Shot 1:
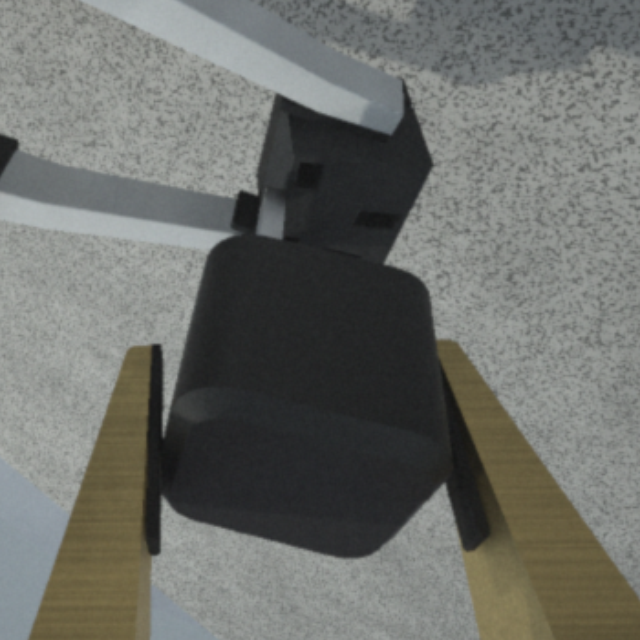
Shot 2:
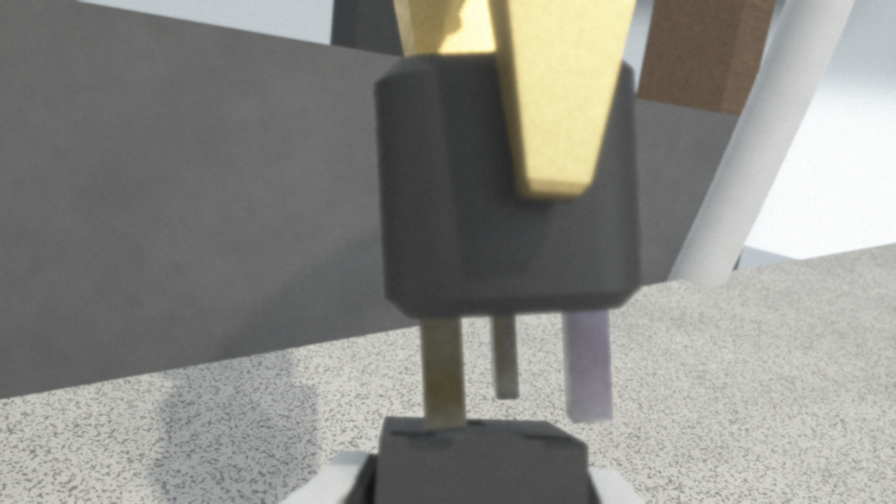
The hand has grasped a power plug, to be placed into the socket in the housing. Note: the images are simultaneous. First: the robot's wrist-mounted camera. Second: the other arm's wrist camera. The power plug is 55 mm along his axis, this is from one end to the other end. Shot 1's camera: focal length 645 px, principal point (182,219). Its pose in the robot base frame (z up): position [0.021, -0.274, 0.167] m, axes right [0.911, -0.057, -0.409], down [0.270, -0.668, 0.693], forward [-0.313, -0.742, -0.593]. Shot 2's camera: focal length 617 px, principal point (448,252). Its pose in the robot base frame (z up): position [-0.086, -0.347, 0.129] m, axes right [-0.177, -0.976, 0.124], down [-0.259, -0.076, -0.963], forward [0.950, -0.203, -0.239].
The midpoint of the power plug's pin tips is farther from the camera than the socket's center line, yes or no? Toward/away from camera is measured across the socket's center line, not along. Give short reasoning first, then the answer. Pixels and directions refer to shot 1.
Shot 1: tip at (304,248), socket at (341,218)
Shot 2: tip at (510,406), socket at (474,427)
Let g be the gap along the axis, d the offset away from shot 1's camera, and s the offset to the right in shot 1
s ≈ -8.5 mm
In shot 1 it looks 4.8 mm out along the axis: 0.75 g + 0.66 d + 0.03 s = 4.8
In shot 2 it looks 5.9 mm across the axis (right is positive): 0.89 d - 0.45 s = 5.9
Solving: g = 4.7 mm, d = 2.3 mm
So: yes

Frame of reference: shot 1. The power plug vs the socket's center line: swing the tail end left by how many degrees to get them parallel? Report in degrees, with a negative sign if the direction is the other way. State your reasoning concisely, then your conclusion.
Tip at (304,248)
50 mm back along its center line: (290,467)
If it were straight, that would be at (336,488)
The difference has a component of 40.0 px left
At about 6.44 px/mm, that's 40.0 / 6.44 = 6.2 mm
Its tail end leans asin(6.2 / 50) = 7° that way, so its tip points right
So: -7

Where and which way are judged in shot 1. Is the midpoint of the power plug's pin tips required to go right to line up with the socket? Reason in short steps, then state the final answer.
Tip at (304,248), socket at (341,218)
Gap along the axis ≈ 4.6 mm
Pushed straight in, it lands at (302,231)
Its miss has a component of 40.7 px left
Scale that way ≈ 4.77 px/mm
Offset = 40.7 / 4.77 = 8.5 mm
So: yes

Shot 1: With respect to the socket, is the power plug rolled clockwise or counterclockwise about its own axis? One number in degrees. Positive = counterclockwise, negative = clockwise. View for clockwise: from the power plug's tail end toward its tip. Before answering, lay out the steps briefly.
Across its tip, its midline runs from (251,235) to (357,260)
Matched to the socket, that would run from (250,237) to (358,258)
So it's rolled about 3° clockwise
So: -3

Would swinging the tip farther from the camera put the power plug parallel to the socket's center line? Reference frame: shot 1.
no

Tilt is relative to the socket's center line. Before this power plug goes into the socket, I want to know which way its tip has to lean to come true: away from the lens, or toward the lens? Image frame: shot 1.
Toward the lens
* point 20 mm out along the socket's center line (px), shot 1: (356,295)
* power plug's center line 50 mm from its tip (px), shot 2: (496,107)
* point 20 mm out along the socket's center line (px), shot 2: (477,315)
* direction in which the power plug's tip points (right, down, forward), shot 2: [0.05, 1.00, 0.03]
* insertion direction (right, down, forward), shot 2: [-0.04, 0.99, -0.14]
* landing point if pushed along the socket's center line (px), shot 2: (509,434)
